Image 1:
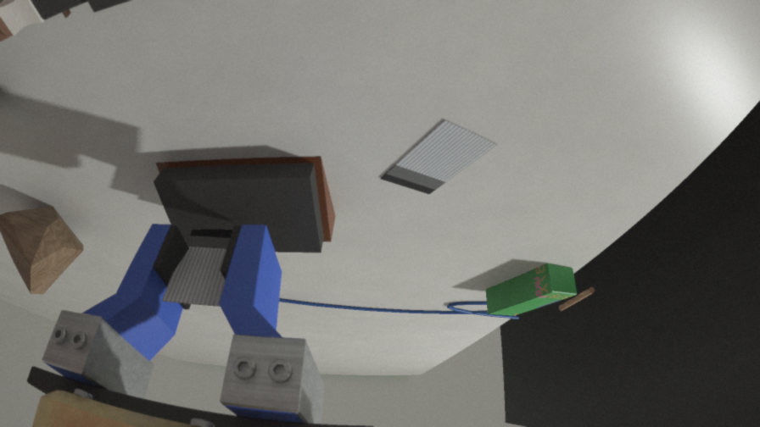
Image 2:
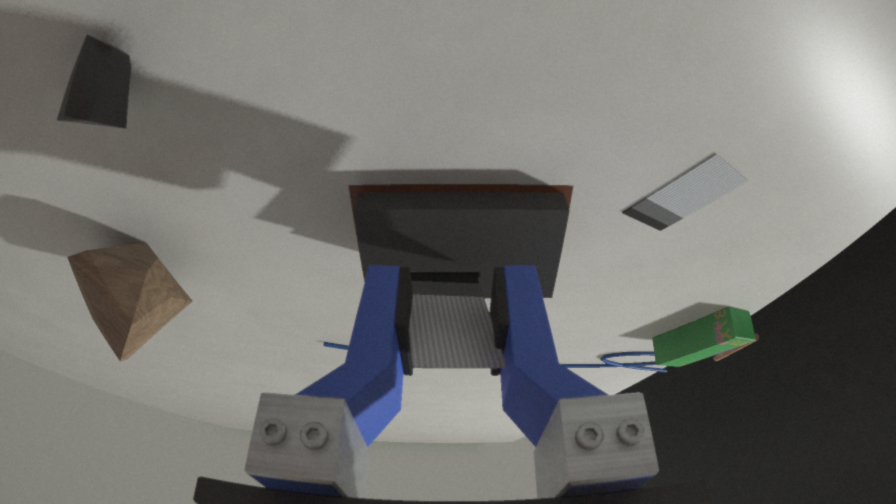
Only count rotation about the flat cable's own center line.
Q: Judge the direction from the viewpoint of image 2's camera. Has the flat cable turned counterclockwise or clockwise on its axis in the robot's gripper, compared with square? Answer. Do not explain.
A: Clockwise
